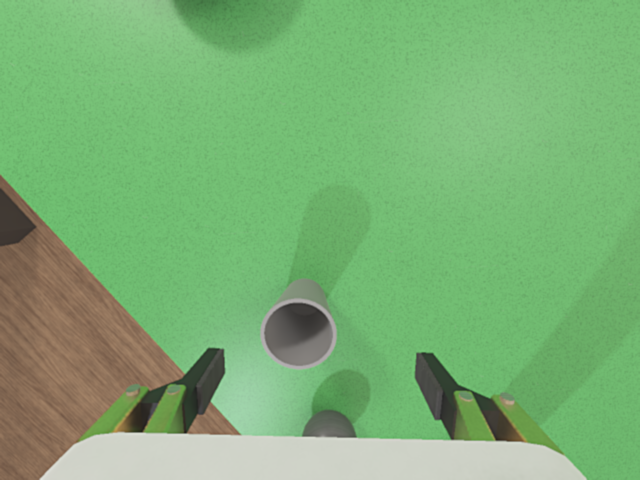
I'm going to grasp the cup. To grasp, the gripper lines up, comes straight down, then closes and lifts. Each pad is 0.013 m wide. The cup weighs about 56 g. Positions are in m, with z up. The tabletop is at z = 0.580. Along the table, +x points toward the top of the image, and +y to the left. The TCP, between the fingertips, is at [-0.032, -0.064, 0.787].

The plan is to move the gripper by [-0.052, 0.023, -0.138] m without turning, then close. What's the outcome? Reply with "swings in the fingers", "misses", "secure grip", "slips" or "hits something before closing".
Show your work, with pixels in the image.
Open fingertips: [250, 326] and [344, 328]
Their height above the table: 0.070 m
Way in: clear.
The fingers overlap it by 0.020 m from their tips.
Width at the pads: 0.068 m
Once gripped, the pads press on it head-on.
Weight: about 56 g
Center of mass: [302, 312], 0.003 m horizontally from the middle of where it's gripped
The pads can hold that.
Answer: secure grip

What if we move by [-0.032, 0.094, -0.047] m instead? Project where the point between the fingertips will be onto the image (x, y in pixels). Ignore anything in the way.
[180, 363]
